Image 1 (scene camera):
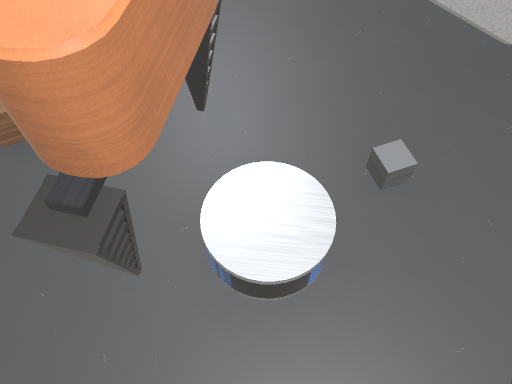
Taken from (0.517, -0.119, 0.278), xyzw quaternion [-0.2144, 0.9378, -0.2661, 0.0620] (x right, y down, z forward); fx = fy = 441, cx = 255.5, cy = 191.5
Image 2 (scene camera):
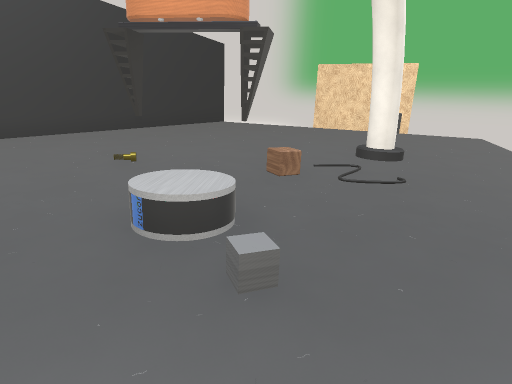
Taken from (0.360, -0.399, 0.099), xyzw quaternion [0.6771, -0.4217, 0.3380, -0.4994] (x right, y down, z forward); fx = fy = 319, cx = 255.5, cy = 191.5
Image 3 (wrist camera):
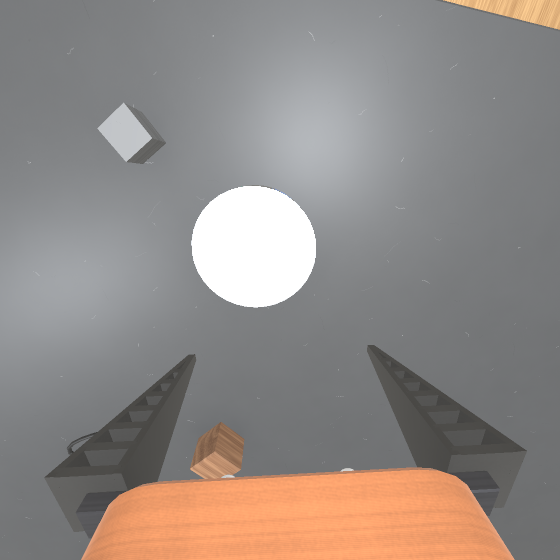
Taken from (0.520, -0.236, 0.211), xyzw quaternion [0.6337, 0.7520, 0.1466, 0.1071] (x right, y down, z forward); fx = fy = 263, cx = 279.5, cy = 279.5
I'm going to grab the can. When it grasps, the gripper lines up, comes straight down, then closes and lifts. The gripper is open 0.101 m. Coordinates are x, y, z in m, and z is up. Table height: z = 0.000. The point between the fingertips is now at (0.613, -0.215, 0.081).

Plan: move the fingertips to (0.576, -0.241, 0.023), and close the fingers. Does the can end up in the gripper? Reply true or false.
true

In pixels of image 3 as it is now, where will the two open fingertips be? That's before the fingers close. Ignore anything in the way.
(186, 261) and (322, 254)

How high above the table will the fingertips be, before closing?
0.023 m

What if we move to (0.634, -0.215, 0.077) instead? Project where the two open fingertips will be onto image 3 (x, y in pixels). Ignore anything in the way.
(195, 379) and (355, 371)

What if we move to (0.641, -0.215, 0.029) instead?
(211, 344) and (335, 337)

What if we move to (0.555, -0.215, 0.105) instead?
(189, 280) and (424, 268)

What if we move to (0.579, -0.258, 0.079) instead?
(120, 291) and (308, 282)

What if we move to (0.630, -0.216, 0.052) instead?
(204, 350) and (345, 343)

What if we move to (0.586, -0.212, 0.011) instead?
(226, 275) and (352, 269)

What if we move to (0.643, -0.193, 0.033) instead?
(237, 353) and (362, 346)

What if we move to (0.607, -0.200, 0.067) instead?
(227, 339) and (385, 330)
